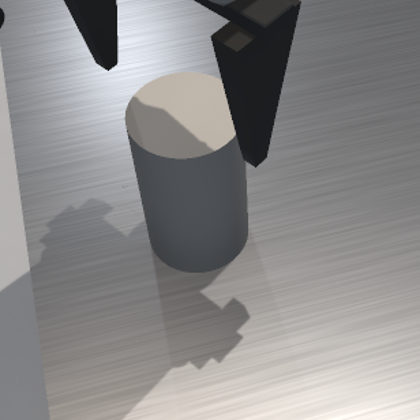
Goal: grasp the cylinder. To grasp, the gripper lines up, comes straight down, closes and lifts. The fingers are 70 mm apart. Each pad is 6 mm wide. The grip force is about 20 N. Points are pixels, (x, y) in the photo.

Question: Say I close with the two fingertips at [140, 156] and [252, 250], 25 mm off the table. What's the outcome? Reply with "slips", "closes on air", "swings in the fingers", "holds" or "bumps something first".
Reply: holds
